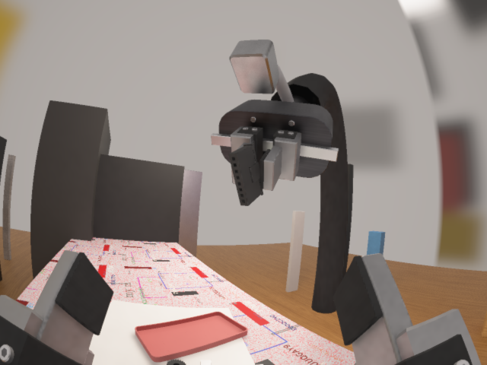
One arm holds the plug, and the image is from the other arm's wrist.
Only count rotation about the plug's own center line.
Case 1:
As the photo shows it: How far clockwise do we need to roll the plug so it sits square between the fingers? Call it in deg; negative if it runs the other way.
14.2

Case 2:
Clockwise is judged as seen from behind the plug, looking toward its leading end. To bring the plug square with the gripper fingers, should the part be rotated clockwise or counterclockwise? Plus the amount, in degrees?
14.2 deg counterclockwise

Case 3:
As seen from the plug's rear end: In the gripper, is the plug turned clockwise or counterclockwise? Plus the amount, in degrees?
14.2 deg clockwise
